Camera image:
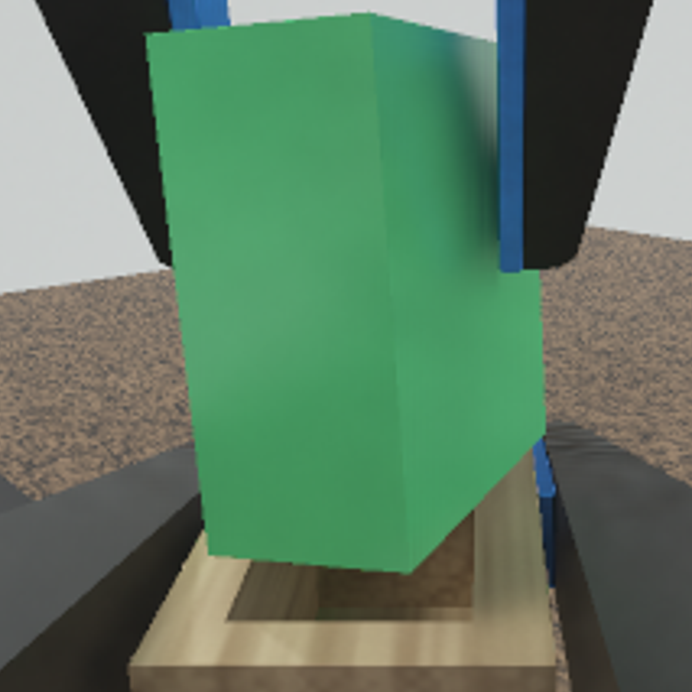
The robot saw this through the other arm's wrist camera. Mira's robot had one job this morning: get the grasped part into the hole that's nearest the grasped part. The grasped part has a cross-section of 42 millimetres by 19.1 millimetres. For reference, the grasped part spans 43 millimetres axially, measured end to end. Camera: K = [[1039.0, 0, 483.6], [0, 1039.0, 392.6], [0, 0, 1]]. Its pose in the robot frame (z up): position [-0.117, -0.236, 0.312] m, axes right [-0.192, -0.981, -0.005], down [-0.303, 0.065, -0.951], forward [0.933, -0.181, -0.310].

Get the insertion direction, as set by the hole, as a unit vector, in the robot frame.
[0.03, 0.00, -1.00]
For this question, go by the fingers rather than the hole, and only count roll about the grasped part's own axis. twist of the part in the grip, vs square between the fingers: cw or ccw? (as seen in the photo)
cw
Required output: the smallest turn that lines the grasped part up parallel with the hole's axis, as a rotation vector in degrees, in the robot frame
[2, -6, 0]
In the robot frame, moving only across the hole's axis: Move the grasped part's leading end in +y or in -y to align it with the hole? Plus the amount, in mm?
3 mm +y
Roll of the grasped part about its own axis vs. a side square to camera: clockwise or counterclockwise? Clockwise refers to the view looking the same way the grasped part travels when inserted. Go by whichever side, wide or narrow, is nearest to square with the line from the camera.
Clockwise
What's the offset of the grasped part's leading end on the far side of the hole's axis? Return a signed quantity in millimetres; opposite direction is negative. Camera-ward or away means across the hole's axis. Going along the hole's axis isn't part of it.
0
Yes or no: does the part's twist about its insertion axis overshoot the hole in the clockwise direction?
Yes
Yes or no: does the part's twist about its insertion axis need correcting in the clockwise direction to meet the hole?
No
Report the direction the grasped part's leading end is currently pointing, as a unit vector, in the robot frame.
[-0.09, -0.03, -1.00]
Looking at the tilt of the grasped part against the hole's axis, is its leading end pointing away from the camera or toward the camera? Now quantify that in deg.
6 degrees toward
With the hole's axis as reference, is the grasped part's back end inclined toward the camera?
No
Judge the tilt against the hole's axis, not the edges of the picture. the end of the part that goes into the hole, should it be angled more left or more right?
left
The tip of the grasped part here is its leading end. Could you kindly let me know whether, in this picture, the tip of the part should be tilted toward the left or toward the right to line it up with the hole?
The tip should be tilted toward the left.
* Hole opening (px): (374, 507)
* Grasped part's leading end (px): (402, 485)
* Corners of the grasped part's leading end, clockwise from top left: (208, 556), (397, 426), (545, 433), (410, 574)
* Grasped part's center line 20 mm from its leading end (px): (388, 291)
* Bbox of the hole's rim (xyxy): [224, 430, 476, 622]
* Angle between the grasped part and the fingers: 20 degrees
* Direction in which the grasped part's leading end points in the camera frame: [0.05, 0.97, 0.23]
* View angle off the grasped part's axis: 72 degrees
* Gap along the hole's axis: 3 mm
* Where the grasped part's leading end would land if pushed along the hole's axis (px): (403, 508)
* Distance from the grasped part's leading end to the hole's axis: 3 mm
